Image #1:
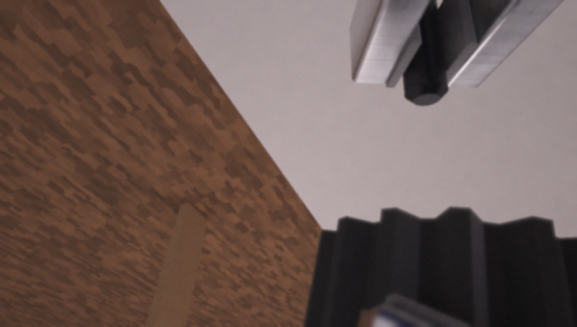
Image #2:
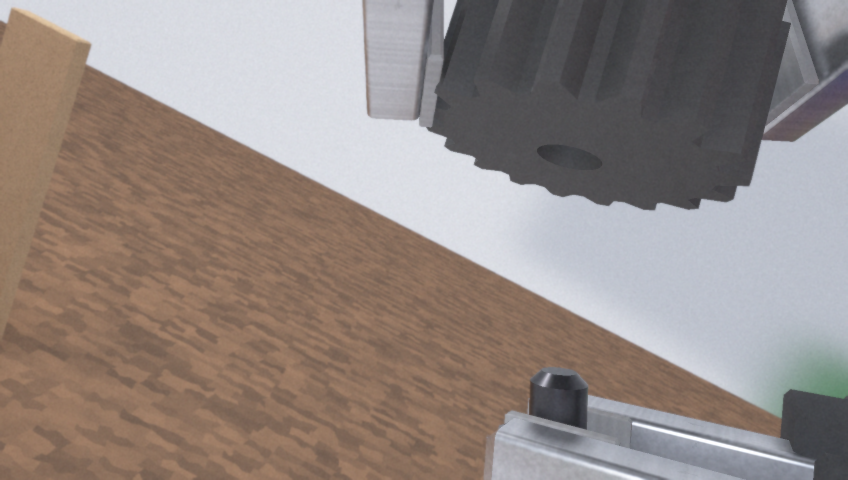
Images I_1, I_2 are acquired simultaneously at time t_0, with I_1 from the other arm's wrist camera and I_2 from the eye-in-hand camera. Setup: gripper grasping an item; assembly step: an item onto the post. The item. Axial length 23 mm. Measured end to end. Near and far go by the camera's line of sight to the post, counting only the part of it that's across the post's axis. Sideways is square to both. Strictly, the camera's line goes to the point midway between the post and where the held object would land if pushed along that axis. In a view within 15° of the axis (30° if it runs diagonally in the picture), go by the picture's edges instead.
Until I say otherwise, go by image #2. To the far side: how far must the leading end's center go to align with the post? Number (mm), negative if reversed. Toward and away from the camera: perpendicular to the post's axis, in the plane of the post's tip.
1.3

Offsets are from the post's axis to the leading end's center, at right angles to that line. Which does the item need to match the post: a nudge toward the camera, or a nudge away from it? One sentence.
It needs a nudge away from the camera.

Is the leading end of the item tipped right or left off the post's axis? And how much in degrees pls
left, 14°

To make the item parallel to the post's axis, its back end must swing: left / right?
left

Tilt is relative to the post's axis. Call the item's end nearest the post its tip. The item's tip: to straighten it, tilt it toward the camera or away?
Away, by 9°.

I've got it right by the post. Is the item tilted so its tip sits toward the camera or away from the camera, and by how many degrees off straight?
Tip toward the camera, 9°
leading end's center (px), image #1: (453, 265)
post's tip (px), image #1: (426, 100)
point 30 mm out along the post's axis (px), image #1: (442, 244)
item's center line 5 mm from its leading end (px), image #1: (453, 293)
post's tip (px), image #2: (559, 371)
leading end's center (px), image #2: (568, 157)
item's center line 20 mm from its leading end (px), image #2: (602, 42)
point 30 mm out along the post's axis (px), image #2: (565, 182)
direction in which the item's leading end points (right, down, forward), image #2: [-0.31, 0.95, -0.10]
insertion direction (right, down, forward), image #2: [-0.04, 1.00, -0.03]
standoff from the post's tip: 33.7 mm
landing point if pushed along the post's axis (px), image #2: (562, 373)
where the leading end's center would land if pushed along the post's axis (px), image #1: (433, 98)

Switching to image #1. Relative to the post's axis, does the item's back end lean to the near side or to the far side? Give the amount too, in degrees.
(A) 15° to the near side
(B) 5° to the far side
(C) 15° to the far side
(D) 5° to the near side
A

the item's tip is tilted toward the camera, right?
no
